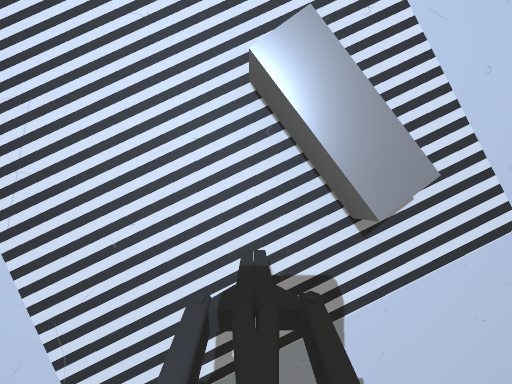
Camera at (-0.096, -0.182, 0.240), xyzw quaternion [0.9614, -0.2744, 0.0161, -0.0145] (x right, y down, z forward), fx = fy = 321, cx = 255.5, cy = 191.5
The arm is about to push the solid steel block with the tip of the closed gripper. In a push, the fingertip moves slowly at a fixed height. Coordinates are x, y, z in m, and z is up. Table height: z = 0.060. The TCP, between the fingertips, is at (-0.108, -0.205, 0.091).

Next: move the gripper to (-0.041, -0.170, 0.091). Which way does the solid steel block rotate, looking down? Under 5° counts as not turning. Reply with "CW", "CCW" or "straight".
straight

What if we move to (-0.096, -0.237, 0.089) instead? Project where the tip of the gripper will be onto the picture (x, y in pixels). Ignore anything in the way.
(311, 303)

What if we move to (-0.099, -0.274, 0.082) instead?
(342, 368)

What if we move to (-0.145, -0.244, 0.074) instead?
(231, 358)

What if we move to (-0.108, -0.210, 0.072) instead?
(257, 260)

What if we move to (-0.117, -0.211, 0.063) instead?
(243, 268)

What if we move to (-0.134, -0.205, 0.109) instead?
(197, 302)
